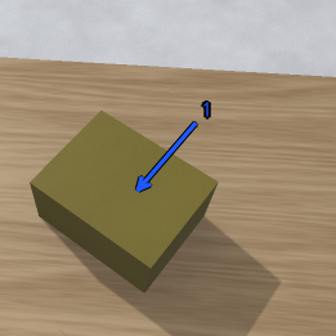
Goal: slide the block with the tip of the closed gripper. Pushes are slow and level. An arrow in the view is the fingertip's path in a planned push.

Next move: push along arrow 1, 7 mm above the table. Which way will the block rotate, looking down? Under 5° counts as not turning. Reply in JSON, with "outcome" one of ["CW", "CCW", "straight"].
{"outcome": "straight"}
